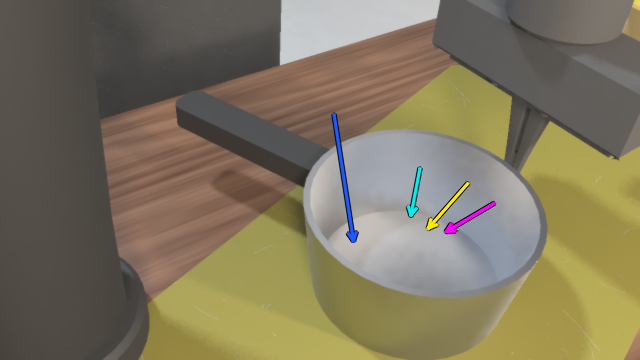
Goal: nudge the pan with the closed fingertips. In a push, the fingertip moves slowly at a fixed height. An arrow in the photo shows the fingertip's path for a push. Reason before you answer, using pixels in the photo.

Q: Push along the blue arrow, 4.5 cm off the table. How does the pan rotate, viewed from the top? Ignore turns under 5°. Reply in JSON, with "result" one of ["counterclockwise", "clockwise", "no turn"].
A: Center of mass: (402, 244)
Path: (334, 114) to (353, 240)
Looking along the push, its line passes 3.1 cm right of the center of mass.
Pushing on the right turns it counterclockwise.
Answer: {"result": "counterclockwise"}
